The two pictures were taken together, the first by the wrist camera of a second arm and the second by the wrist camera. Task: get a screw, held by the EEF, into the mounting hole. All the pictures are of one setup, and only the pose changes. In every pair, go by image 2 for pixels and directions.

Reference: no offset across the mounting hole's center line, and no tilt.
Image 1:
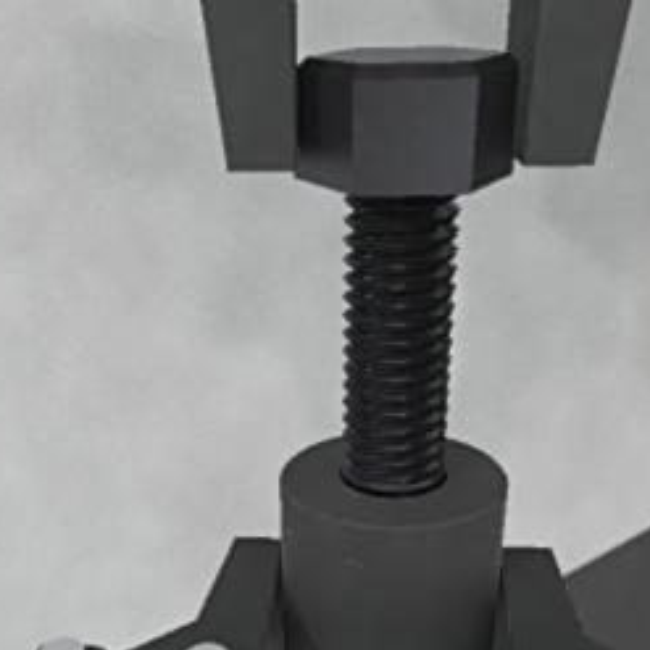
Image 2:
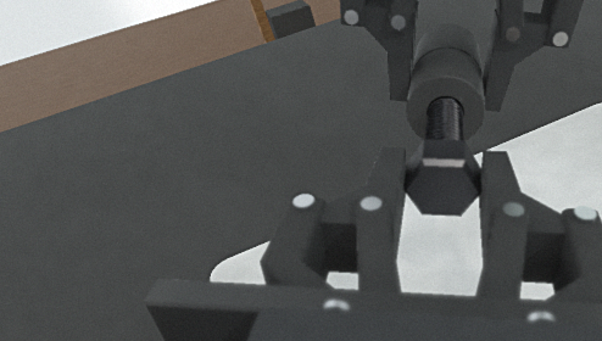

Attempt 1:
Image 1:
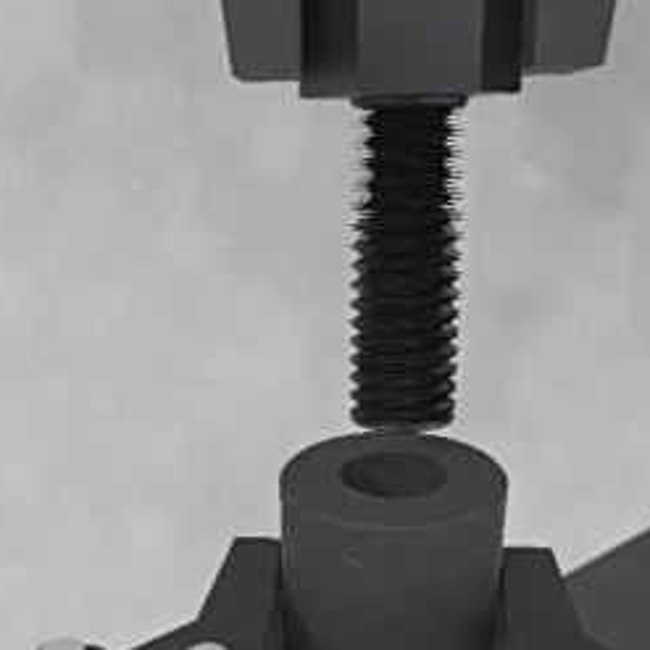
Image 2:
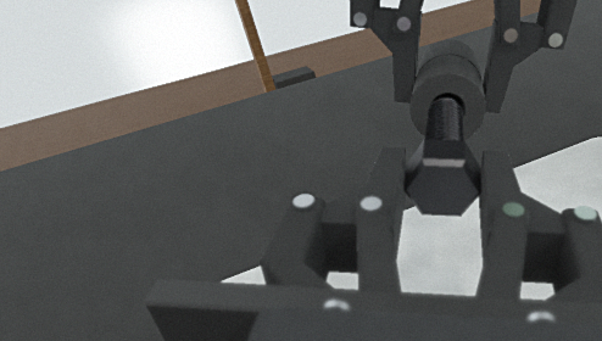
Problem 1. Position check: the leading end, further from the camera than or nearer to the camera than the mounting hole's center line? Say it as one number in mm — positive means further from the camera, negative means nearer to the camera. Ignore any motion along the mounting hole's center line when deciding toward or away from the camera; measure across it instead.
-1.5
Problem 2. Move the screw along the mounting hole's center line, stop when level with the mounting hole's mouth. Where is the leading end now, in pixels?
[445, 105]
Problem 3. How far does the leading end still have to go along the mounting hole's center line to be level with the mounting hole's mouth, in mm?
7.2 mm

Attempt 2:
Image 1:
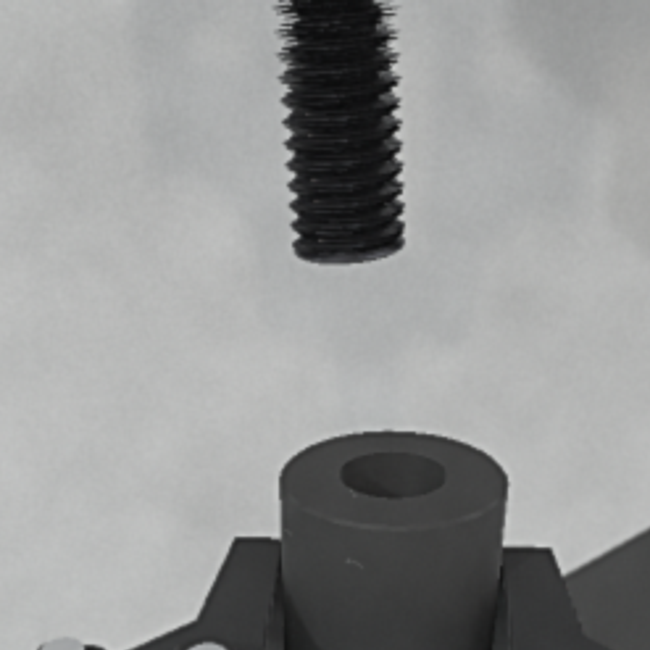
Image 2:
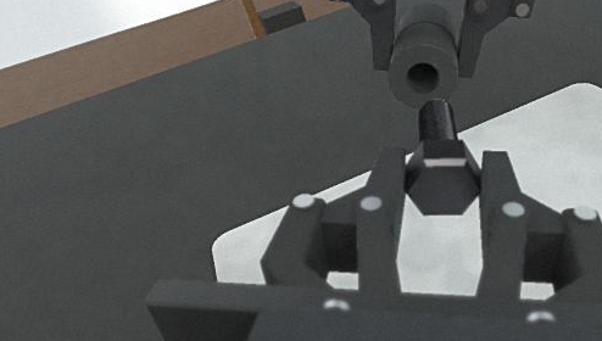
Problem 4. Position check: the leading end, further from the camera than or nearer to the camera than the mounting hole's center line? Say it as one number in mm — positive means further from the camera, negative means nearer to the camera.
0.9
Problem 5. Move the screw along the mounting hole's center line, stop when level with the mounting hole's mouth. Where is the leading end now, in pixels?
[436, 81]
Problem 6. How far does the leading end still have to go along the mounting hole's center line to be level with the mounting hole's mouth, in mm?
24.8 mm
